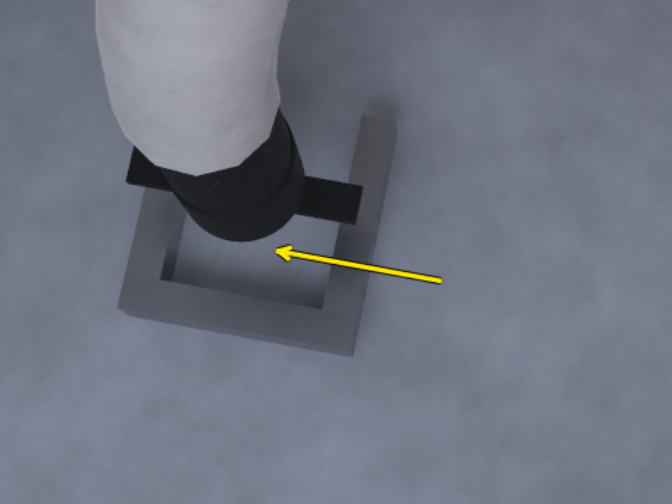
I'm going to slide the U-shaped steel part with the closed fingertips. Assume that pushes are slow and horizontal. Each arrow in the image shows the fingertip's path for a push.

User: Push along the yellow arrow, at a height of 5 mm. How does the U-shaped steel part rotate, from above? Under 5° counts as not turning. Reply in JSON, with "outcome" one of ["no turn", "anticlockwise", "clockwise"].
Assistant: {"outcome": "no turn"}
